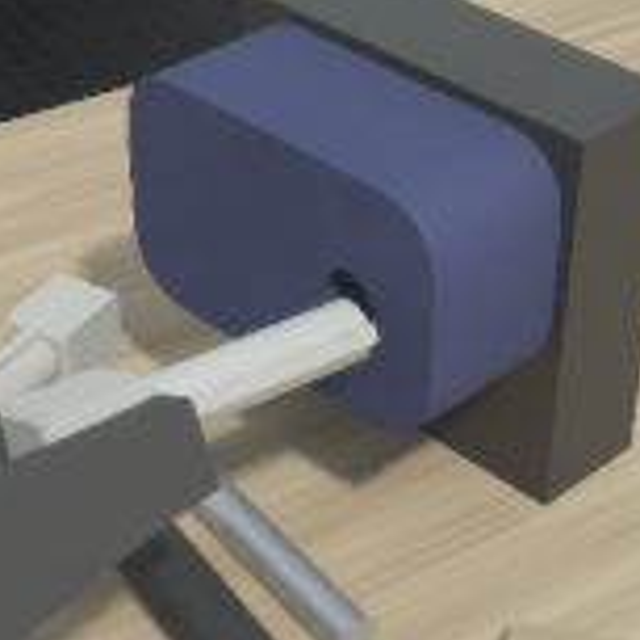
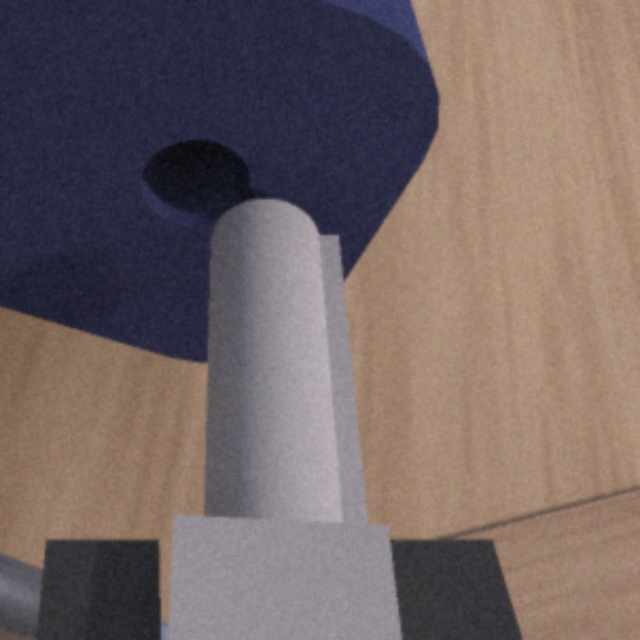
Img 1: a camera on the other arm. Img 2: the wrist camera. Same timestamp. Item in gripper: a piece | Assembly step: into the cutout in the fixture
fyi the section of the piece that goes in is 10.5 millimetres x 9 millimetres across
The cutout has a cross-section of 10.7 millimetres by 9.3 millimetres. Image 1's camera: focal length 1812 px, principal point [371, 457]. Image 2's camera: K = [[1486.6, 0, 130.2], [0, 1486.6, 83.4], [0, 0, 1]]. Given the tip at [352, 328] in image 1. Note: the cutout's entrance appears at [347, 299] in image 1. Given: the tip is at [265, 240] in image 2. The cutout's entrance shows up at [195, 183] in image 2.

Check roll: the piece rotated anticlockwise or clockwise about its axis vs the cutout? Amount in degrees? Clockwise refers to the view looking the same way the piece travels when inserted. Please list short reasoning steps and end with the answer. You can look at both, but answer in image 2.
Across its tip, its midline runs from [208, 238] to [321, 242]
Matched to the cutout, that would run from [213, 220] to [316, 260]
So it's rolled about 22° anticlockwise
So: anticlockwise, 22°
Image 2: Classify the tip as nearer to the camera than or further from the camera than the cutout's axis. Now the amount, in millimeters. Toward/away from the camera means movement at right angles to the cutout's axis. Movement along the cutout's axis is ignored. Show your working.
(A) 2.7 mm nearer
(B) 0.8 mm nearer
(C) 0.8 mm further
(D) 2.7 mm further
Image 2: tip at [265, 240], cutout at [195, 183]
Image 1: tip at [352, 328], cutout at [347, 299]
Let g be the gap along the axis, d the offset away from image 2's camera, and s the offset to the right in image 2
s ≈ 5.4 mm
In image 2 it looks 5.0 mm out along the axis: 0.62 g + 0.79 d - 0.03 s = 5.0
In image 1 it looks 4.0 mm across the axis (down is positive): 0.97 d + 0.26 s = 4.0
Solving: g = 4.9 mm, d = 2.7 mm
So: D
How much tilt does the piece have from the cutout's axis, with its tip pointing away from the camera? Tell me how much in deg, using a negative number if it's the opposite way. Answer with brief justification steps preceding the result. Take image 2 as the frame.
If it were straight, the piece would be seen about 41° from end-on
It's seen about 35° from end-on
Its tail end leans 41 - 35 = 6° nearer to the camera, so its tip points further from the camera
So: 6
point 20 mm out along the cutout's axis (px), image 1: [244, 355]
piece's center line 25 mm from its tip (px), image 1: [209, 387]
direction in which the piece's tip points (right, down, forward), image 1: [0.76, -0.35, 0.55]
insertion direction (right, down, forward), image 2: [0.00, -0.56, 0.83]
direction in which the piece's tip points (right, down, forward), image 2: [0.06, -0.49, 0.87]
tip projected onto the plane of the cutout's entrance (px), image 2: [260, 203]
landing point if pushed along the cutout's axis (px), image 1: [377, 315]
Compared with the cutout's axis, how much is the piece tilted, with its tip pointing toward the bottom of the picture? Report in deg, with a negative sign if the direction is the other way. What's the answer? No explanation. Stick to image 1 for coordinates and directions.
6
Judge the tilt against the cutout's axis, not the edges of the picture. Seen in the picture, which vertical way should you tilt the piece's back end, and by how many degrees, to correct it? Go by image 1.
Down, 6°
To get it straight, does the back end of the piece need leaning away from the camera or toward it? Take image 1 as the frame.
Toward the camera
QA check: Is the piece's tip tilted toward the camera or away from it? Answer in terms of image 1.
The tip is tilted 2° toward the camera.
